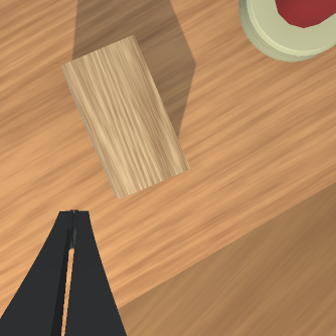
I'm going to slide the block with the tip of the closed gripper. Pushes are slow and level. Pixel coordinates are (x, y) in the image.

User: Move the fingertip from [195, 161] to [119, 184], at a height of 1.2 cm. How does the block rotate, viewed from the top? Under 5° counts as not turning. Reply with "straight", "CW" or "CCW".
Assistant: CW
